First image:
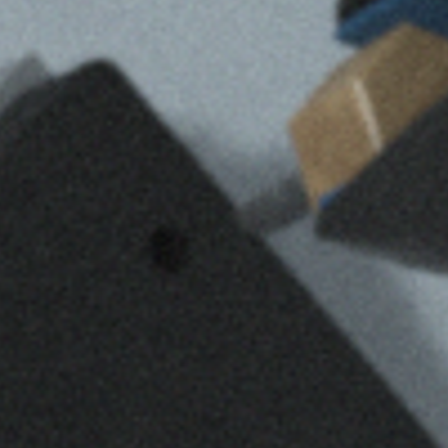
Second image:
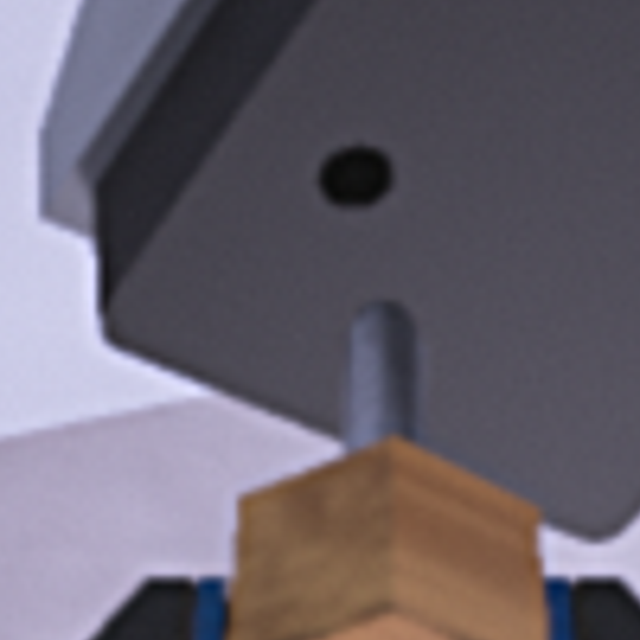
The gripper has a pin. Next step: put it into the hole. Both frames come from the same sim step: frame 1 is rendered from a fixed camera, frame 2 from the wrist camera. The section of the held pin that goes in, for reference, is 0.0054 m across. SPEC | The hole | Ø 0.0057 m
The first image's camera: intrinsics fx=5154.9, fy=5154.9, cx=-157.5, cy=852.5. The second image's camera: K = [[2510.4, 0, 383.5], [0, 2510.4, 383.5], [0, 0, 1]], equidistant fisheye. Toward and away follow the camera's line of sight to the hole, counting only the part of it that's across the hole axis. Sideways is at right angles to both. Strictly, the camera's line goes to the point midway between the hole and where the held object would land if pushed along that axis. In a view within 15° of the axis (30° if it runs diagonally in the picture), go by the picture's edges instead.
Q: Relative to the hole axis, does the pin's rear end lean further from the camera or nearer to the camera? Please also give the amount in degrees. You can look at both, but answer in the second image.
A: 1° nearer

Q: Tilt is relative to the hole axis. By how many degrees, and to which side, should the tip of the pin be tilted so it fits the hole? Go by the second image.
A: 7° to the left

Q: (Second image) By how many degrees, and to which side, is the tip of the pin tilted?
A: 7° to the right
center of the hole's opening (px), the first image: [169, 250]
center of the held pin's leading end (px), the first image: [251, 220]
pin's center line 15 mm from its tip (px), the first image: [323, 178]
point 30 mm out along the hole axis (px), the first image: [303, 199]
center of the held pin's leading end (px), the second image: [384, 321]
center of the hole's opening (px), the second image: [356, 177]
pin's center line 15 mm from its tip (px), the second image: [384, 469]
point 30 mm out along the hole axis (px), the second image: [410, 446]
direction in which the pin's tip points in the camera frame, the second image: [0.00, -0.63, 0.77]
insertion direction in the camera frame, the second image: [-0.12, -0.63, 0.77]
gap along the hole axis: 17.7 mm
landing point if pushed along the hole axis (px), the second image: [354, 171]
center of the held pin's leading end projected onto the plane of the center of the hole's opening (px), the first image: [174, 249]

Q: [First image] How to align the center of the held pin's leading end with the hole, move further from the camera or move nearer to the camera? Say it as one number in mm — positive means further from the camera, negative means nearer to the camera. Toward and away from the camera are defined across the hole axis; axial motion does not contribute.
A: -0.5
